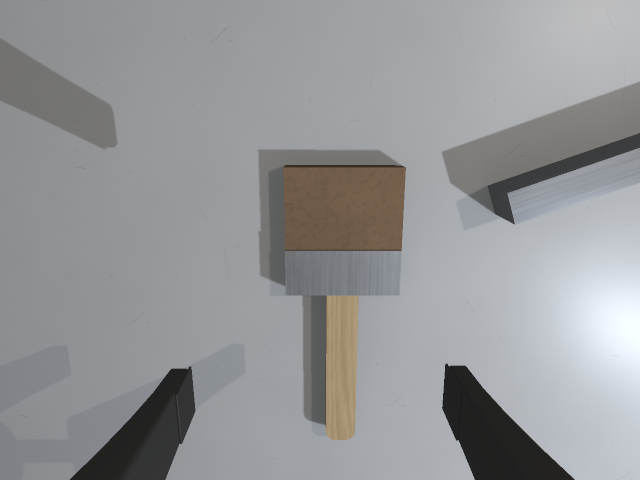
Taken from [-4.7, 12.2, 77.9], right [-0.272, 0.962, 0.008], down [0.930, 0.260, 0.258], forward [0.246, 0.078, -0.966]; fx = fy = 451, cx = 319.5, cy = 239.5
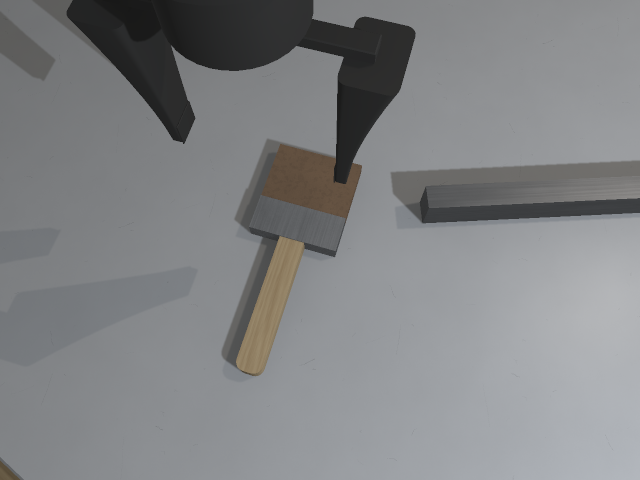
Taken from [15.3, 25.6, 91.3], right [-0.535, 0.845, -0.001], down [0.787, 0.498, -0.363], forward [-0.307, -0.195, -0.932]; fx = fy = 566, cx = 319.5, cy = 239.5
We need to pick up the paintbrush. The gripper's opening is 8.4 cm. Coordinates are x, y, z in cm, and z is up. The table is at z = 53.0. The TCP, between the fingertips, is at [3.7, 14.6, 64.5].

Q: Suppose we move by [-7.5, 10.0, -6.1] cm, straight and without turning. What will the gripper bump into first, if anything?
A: Nothing
